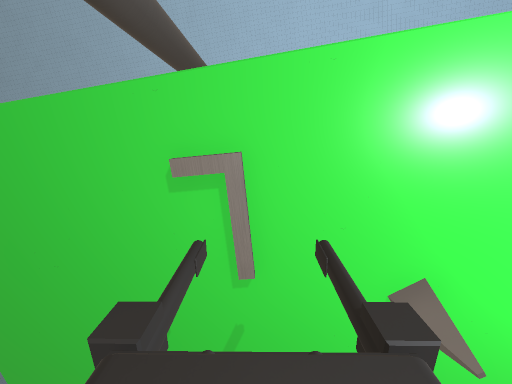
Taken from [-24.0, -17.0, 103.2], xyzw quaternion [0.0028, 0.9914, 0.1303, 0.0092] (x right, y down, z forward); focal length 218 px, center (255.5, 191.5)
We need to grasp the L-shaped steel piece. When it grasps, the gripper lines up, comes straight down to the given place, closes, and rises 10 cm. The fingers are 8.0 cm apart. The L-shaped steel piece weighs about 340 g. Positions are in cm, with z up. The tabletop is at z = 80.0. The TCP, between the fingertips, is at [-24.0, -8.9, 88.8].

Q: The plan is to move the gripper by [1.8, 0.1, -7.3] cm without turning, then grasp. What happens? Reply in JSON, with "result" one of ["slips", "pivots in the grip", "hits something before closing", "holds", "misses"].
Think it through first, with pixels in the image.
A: Open fingertips: [205, 213] and [281, 213]
Their height above the table: 1.5 cm
Way in: clear.
Between the pads: nothing. They close 0.4 cm short of it.
Answer: {"result": "misses"}

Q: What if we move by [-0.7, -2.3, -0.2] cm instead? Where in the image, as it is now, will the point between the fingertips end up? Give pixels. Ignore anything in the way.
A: [270, 216]

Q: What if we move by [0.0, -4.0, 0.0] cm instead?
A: [260, 195]

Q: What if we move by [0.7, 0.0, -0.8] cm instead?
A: [251, 242]

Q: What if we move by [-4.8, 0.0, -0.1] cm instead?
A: [326, 247]

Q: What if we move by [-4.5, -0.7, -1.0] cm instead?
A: [318, 233]

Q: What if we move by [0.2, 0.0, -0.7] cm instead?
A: [257, 242]

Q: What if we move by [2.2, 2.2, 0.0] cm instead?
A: [231, 273]

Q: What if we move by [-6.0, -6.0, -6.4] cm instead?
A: [324, 156]
